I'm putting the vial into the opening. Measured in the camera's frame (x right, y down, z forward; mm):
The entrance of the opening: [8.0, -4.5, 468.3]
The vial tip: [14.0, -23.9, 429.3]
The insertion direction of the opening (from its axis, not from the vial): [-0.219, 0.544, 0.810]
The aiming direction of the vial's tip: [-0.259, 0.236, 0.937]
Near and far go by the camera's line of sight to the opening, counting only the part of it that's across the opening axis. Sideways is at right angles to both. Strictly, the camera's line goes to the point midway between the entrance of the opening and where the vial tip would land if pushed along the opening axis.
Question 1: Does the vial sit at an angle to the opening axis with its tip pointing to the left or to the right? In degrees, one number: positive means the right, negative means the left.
-9
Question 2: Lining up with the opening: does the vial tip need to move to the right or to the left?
right
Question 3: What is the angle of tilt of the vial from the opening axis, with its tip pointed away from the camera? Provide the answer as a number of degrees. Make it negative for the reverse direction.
17
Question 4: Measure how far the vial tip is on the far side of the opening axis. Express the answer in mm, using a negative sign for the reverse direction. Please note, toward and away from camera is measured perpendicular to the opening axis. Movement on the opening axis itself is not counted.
-6.5
